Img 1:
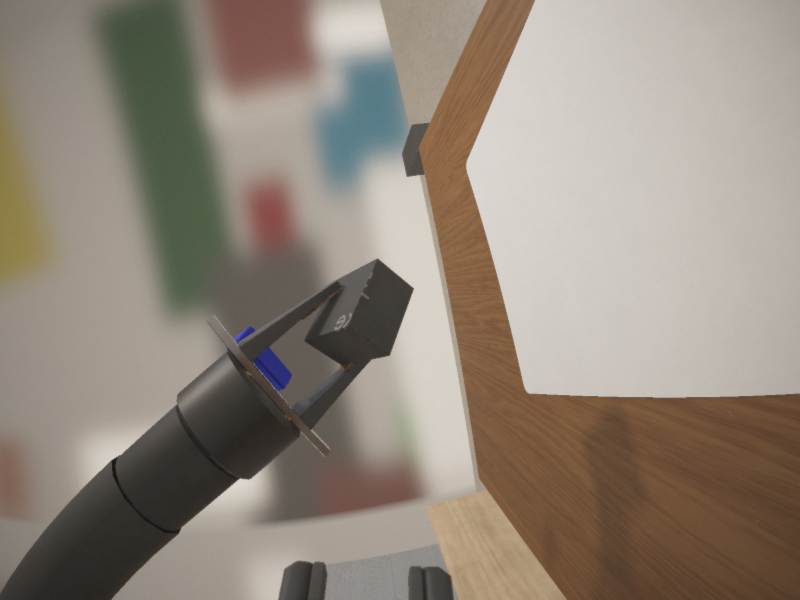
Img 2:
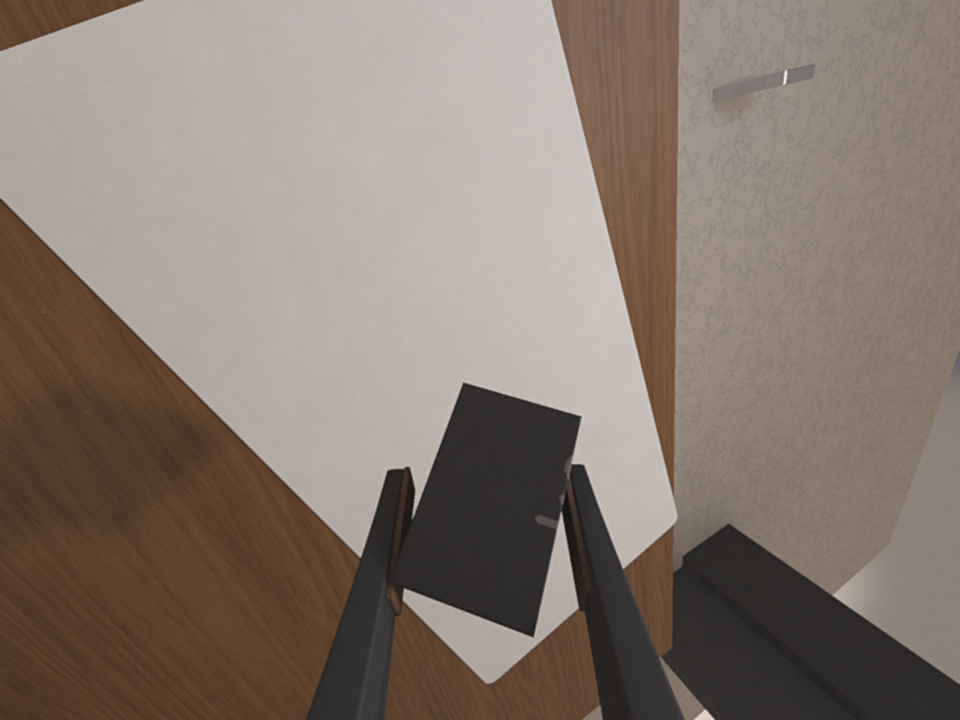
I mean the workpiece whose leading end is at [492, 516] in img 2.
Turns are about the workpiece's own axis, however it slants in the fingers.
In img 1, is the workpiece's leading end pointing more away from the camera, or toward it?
toward

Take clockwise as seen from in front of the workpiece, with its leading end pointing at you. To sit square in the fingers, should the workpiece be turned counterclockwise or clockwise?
clockwise

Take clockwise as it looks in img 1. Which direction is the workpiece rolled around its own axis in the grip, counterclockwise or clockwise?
counterclockwise
